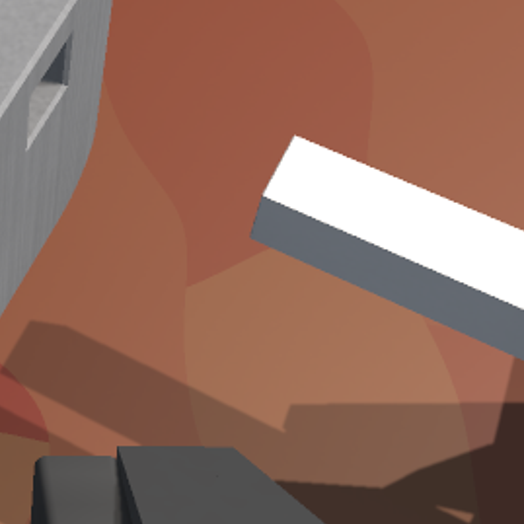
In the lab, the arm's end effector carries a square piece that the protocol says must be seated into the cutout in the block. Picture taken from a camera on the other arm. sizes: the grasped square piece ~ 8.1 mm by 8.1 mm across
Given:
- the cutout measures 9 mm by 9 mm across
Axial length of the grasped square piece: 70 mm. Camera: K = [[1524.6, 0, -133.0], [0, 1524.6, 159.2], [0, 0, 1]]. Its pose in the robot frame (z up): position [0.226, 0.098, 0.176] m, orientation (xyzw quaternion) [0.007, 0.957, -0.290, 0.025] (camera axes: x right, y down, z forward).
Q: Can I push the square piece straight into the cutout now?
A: Yes. It's lined up and straight, so slide it straight in.
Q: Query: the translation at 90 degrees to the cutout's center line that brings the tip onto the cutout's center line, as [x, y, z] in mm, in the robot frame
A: [0.0, 0.1, 0.3]
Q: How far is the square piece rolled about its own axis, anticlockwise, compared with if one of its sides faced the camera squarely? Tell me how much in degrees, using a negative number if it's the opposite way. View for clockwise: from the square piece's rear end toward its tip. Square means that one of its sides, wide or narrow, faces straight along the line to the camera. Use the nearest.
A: -34.1
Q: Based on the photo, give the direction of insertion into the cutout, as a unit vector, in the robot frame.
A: [0.86, -0.51, 0.00]
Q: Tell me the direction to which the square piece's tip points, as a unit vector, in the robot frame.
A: [0.86, -0.51, 0.00]
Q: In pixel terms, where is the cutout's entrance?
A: (49, 91)
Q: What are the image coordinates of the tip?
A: (271, 186)
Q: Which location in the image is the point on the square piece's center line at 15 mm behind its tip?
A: (416, 249)
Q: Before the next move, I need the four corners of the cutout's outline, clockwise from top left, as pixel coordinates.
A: (71, 35), (66, 86), (28, 146), (32, 96)
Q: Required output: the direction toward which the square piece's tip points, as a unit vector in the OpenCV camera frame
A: [-0.86, -0.40, 0.32]
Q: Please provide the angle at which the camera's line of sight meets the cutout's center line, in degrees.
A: 76.6°
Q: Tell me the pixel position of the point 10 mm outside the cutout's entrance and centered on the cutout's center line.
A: (136, 128)
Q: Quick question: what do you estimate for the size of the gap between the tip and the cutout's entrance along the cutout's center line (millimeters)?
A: 24.8 mm
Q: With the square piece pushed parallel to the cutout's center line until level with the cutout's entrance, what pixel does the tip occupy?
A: (49, 92)
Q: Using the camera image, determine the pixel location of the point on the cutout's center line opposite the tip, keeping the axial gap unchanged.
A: (271, 185)
